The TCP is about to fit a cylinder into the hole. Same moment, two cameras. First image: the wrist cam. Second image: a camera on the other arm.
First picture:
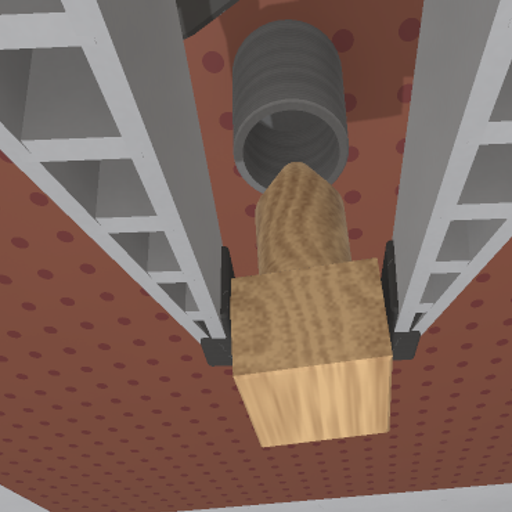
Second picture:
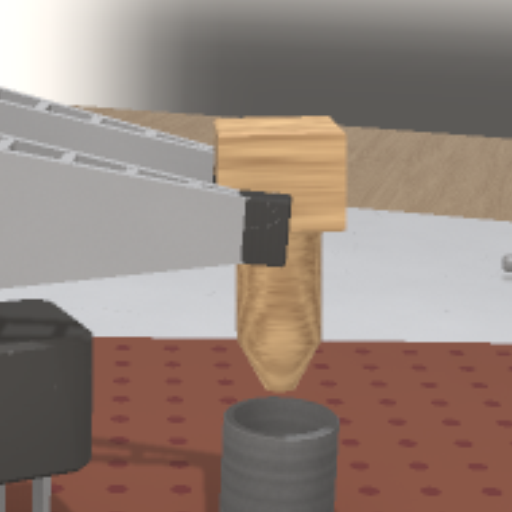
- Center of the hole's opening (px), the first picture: [291, 155]
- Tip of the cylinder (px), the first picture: [295, 176]
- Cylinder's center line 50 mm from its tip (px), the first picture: [316, 381]
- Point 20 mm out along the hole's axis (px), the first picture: [295, 231]
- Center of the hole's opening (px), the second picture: [281, 416]
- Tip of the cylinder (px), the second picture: [280, 386]
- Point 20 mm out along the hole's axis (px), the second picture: [285, 325]
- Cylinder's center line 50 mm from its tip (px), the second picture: [277, 151]
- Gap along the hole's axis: 6.3 mm
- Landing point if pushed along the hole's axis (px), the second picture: [278, 415]
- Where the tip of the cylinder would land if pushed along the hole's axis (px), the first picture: [294, 152]

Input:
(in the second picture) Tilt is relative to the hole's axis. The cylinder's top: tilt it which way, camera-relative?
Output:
Toward the camera.

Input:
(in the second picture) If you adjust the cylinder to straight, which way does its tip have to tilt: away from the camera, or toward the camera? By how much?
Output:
Away from the camera, 2 degrees

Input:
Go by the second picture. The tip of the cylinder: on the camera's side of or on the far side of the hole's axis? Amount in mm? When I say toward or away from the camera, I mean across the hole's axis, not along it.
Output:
Far side, 0.7 mm

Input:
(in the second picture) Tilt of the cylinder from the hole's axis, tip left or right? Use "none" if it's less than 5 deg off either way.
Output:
none
